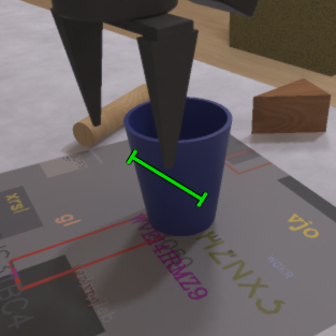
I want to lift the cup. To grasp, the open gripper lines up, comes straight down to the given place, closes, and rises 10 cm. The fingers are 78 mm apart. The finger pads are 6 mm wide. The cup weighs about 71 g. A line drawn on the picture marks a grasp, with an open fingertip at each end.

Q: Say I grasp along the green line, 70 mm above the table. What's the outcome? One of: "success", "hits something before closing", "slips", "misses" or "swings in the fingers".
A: hits something before closing
